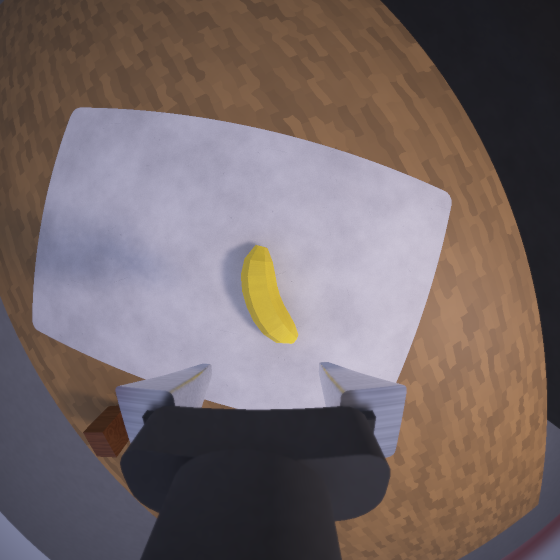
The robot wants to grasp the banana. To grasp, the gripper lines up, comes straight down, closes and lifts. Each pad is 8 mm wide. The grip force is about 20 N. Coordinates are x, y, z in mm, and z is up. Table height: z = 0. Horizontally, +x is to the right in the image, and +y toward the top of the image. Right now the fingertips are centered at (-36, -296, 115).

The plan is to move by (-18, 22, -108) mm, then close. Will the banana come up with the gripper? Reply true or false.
true
